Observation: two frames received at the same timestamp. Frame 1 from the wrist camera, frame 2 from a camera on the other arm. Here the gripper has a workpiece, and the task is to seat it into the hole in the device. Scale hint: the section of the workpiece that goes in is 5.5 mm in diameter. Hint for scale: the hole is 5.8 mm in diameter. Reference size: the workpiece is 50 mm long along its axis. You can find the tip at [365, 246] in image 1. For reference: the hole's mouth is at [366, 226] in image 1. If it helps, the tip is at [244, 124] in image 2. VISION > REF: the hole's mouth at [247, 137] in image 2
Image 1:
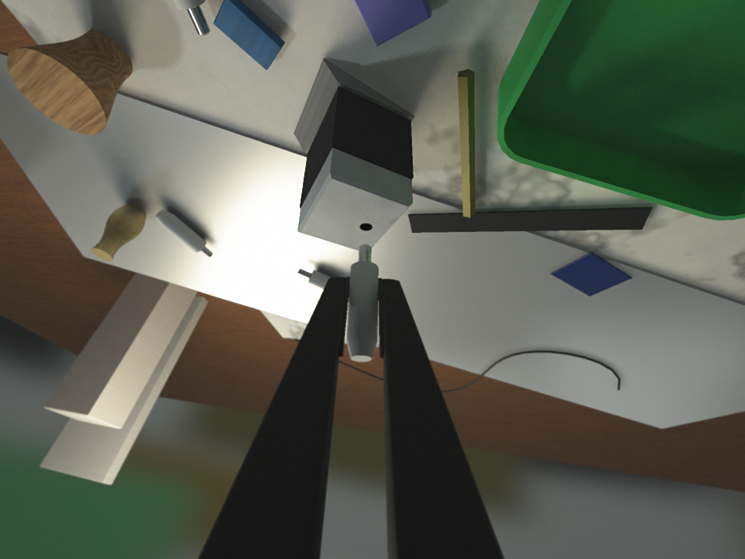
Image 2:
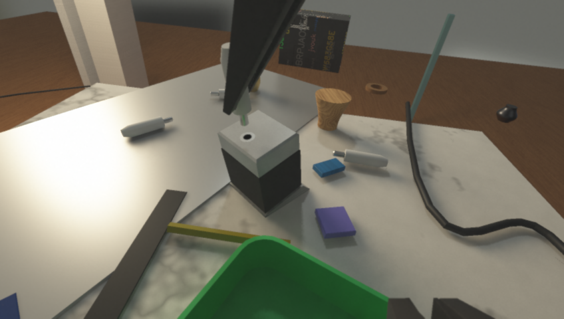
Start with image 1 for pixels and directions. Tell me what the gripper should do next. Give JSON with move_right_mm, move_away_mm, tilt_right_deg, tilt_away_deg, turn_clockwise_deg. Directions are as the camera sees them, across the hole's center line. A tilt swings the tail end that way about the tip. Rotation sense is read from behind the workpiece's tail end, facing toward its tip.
{"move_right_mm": 0.0, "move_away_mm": -0.1, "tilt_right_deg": 0, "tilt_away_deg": 0, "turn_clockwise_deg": 0}
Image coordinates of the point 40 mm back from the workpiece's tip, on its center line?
[362, 334]
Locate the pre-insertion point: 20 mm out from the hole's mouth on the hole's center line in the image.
[364, 265]
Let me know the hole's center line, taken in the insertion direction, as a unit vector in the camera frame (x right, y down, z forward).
[0.02, -0.87, 0.49]
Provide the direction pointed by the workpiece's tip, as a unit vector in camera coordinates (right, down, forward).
[0.02, -0.87, 0.49]
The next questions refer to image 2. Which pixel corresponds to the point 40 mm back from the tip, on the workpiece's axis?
[232, 63]
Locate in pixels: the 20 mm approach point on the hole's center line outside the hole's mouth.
[242, 111]
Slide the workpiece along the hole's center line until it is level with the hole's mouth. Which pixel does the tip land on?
[247, 137]
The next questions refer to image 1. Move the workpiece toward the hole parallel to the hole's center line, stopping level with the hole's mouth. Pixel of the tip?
[366, 227]
